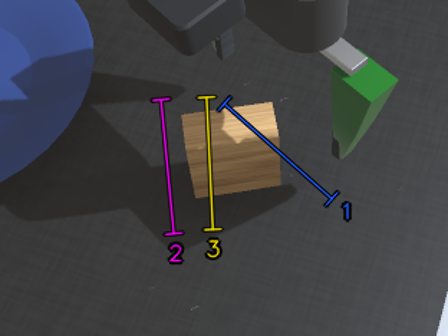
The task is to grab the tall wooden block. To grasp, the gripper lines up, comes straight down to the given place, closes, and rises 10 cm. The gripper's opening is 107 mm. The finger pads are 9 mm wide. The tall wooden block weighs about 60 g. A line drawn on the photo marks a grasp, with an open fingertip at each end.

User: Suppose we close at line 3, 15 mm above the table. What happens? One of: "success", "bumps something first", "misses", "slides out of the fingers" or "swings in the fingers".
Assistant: success
